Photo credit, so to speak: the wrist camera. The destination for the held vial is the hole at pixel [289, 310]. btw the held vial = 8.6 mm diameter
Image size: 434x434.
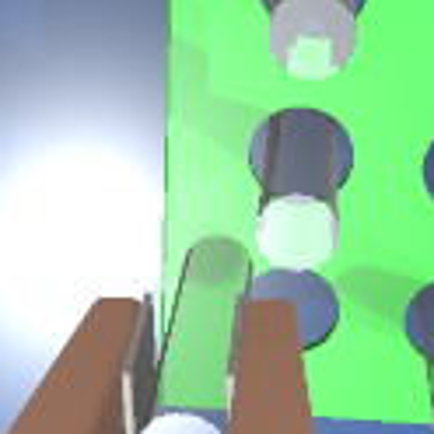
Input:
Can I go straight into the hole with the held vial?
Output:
Not yet. Shift the held vial 9 mm right and 6 mm to the far side. Then guide it straight in.
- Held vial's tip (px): [219, 264]
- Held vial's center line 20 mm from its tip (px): [203, 344]
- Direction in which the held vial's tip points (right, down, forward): [0.04, -0.44, 0.90]
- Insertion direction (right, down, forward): [0.03, -0.43, 0.90]
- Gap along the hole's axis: 1 mm
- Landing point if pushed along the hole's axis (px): [220, 259]
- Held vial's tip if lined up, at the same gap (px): [289, 315]
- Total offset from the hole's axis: 11 mm
